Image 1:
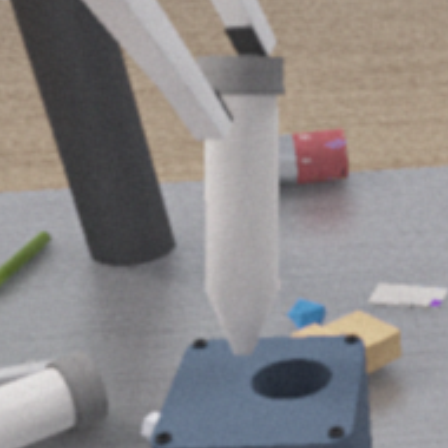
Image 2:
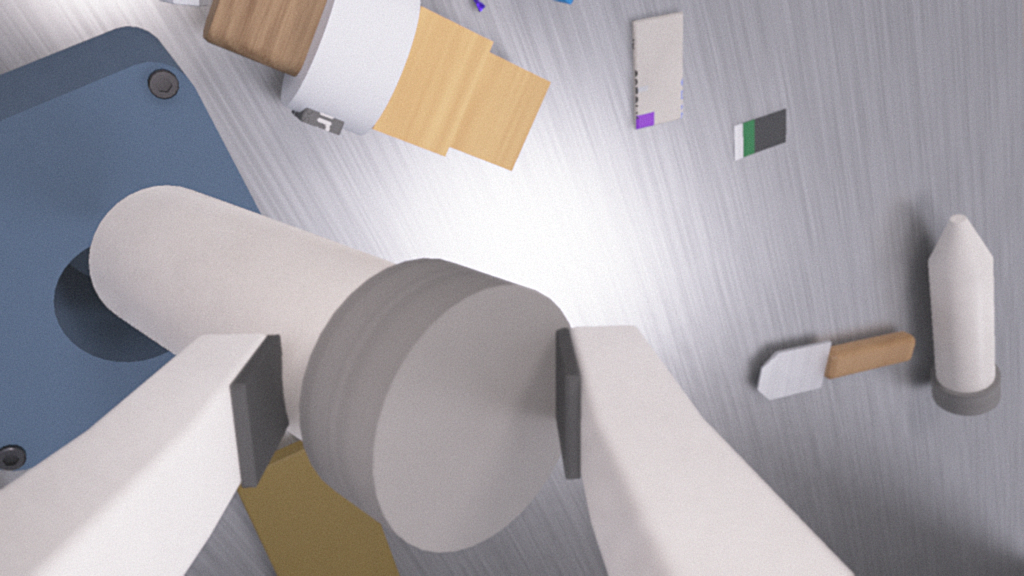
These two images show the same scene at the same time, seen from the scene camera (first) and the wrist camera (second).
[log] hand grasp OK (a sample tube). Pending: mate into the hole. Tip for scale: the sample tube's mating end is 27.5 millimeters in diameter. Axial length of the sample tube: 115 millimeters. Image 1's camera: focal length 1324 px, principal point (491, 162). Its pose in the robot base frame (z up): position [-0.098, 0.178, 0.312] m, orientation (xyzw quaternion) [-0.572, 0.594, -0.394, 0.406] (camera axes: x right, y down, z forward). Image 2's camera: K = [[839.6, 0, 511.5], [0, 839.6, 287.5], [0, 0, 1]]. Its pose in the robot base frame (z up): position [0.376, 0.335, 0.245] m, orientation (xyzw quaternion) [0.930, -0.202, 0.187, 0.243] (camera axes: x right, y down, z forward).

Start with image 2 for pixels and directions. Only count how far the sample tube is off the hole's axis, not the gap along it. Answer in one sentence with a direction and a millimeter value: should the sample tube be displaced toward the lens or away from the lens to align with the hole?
It should be displaced 20 mm away from the lens.

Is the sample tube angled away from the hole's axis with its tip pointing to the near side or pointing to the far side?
far side

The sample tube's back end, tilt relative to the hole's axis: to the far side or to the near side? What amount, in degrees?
near side, 4°

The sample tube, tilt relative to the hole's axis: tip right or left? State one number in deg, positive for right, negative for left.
-18

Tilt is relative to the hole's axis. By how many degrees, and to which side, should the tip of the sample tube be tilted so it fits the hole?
18° to the right
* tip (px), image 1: (243, 353)
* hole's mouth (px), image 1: (291, 378)
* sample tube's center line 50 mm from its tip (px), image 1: (242, 225)
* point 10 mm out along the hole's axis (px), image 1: (289, 355)
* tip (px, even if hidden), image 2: (115, 232)
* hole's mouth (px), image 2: (131, 300)
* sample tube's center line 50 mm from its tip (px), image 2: (228, 289)
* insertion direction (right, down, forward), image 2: [-0.45, -0.38, 0.81]
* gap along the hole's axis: 8 mm
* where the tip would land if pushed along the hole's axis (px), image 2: (113, 219)
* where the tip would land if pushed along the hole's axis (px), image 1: (245, 372)

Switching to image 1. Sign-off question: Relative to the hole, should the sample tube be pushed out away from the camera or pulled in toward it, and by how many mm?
In toward the camera, 9 mm

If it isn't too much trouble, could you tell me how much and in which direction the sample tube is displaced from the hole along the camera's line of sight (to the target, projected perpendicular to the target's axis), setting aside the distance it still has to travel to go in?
9 mm away from the camera

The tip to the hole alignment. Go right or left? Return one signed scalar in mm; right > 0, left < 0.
17

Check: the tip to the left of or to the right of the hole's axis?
left
